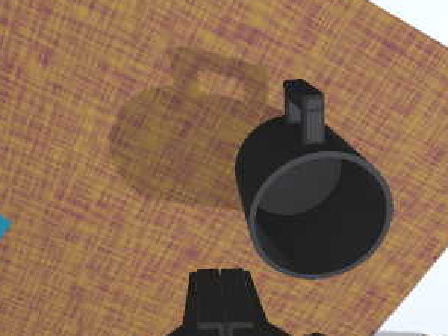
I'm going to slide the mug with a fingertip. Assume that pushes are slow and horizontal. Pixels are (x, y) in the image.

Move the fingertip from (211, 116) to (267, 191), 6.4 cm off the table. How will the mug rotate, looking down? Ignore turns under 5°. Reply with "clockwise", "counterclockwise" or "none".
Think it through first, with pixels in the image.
In the image, it goes mostly down.
The center of mass is at (300, 178). Projected to the push's height, it's at (310, 195).
The push's line passes left of the center of mass.
Pushing down, left of the center of mass, turns it counterclockwise.
Answer: counterclockwise
